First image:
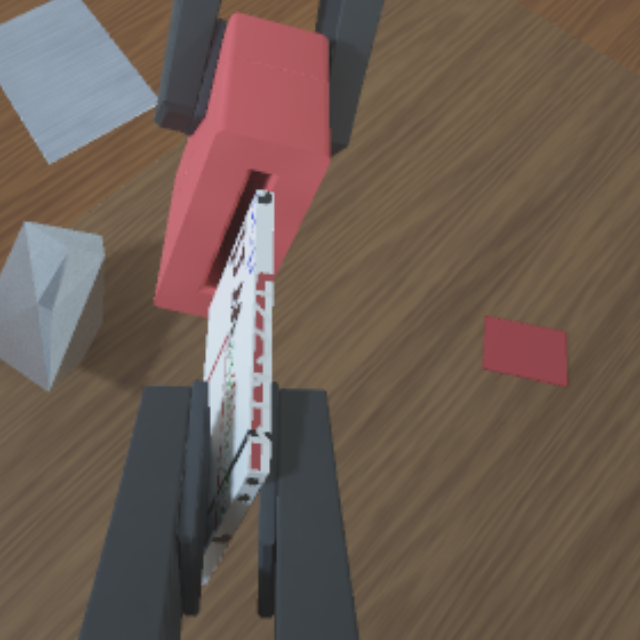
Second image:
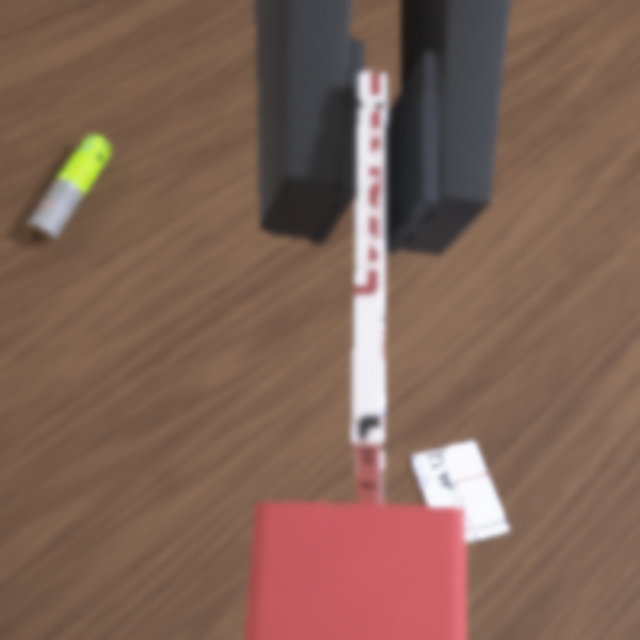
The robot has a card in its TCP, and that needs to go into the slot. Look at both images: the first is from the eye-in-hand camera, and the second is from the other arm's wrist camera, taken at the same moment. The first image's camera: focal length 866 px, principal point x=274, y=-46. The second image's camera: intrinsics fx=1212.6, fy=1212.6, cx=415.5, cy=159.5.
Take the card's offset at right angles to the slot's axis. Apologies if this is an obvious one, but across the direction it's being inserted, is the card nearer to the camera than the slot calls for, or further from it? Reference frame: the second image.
nearer
